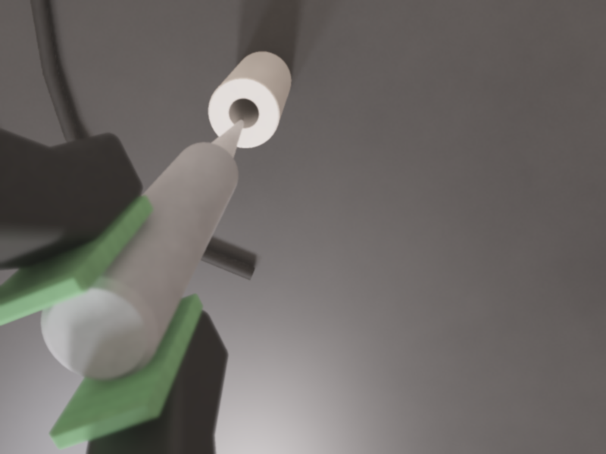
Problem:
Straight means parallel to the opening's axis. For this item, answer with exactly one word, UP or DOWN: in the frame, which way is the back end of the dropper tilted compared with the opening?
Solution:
UP
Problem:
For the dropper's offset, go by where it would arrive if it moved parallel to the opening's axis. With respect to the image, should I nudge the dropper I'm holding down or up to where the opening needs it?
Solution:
up
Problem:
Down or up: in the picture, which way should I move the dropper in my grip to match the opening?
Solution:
up
